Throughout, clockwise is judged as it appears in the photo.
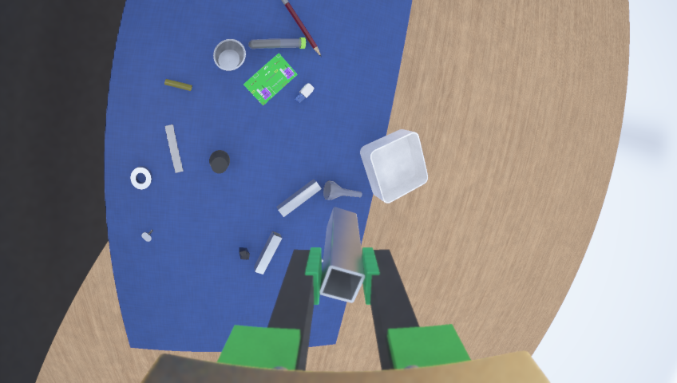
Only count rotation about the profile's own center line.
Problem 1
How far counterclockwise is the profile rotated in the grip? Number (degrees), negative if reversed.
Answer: -18.3

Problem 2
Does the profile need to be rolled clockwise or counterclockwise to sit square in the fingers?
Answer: counterclockwise
